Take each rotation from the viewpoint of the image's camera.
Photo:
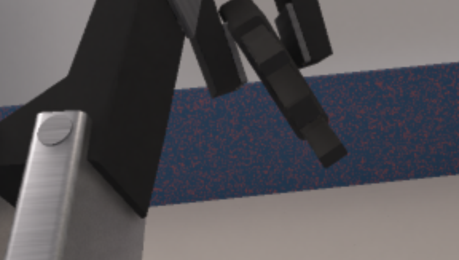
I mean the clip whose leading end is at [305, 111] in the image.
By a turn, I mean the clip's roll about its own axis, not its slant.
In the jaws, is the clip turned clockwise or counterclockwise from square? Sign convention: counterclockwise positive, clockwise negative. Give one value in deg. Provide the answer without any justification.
+17
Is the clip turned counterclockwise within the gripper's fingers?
Yes
